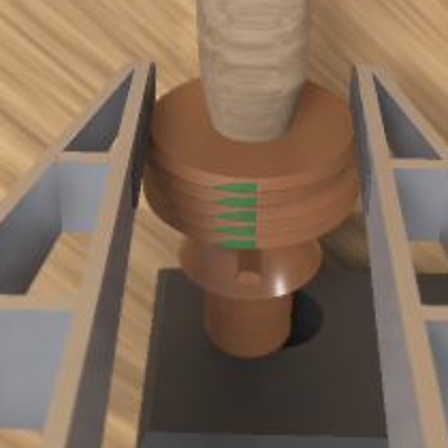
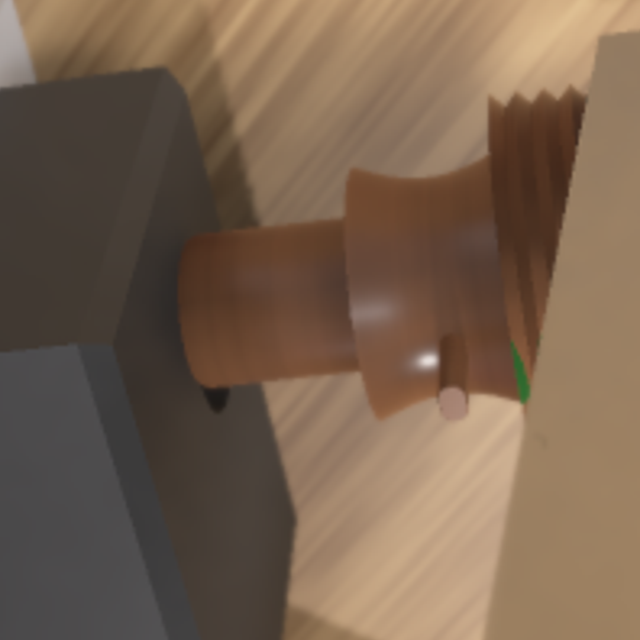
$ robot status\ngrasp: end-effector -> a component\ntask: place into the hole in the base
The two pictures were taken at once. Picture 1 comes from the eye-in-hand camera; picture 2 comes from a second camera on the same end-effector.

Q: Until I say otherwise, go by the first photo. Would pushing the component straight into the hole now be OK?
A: No. Move the component 4.6 mm to the right and 3.5 mm further from the camera. Then push it straight in.
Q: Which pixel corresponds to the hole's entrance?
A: [277, 316]
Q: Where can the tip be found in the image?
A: [247, 329]
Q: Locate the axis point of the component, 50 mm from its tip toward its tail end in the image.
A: [253, 46]
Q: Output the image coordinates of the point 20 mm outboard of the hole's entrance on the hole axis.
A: [280, 214]
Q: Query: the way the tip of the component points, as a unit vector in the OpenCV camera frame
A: [0.00, 0.86, 0.51]
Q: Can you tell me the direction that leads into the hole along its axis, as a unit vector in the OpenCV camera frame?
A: [0.00, 0.86, 0.51]
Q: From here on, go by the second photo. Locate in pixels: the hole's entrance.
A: [211, 328]
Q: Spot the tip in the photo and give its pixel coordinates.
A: [197, 311]
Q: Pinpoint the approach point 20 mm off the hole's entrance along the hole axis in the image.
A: [429, 303]
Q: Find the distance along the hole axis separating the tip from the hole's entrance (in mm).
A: 0.2 mm
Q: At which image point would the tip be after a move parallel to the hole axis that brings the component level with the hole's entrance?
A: [195, 311]
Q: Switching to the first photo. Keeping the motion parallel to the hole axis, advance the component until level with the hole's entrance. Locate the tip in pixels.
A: [247, 330]
